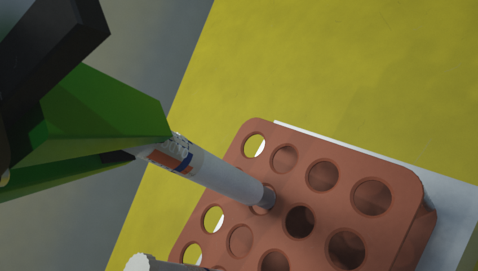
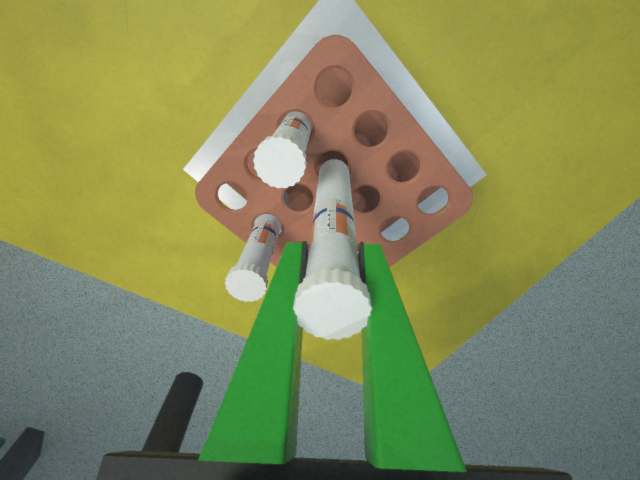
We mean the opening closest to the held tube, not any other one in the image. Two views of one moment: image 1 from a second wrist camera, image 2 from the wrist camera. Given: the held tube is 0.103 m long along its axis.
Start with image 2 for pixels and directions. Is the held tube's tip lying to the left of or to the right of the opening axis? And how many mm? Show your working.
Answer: Leading end at (334, 173), opening at (332, 166)
Gap along the axis ≈ 11.1 mm
Pushed straight in, it lands at (334, 166)
Its miss has a component of 1.7 px to the right
Scale that way ≈ 1.79 px/mm
Offset = 1.7 / 1.79 = 0.9 mm
Answer: 0.9 mm right

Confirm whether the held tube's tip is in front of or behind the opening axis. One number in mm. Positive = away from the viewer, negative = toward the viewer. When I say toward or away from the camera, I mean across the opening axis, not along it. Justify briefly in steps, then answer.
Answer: Image 2: leading end at (334, 173), opening at (332, 166)
Image 1: leading end at (252, 193), opening at (261, 199)
Let g be the gap along the axis, d the offset away from image 2's camera, and s the offset to the right in image 2
s ≈ 1.0 mm
In image 2 it looks 3.3 mm out along the axis: 0.31 g + 0.95 d - 0.01 s = 3.3
In image 1 it looks 6.1 mm out along the axis: 0.59 g - 0.54 d - 0.61 s = 6.1
Solving: g = 11.2 mm, d = -0.2 mm
Answer: -0.2

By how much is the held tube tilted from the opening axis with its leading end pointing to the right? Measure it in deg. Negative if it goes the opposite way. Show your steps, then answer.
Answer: Leading end at (334, 173)
50 mm back along its center line: (333, 216)
If it were straight, that would be at (333, 216)
The difference has a component of 0.0 px to the right
At about 2.54 px/mm, that's 0.0 / 2.54 = 0.0 mm
Its tail end leans asin(0.0 / 50) = 0° that way
Answer: 0
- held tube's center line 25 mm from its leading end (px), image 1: (226, 179)
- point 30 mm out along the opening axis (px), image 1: (232, 184)
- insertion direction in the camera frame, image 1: [0.59, 0.41, 0.70]
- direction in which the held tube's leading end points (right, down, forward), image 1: [0.59, 0.41, 0.70]
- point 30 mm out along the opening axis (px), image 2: (331, 187)
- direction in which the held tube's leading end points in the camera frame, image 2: [0.04, -0.52, 0.85]
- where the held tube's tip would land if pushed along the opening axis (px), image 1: (263, 198)
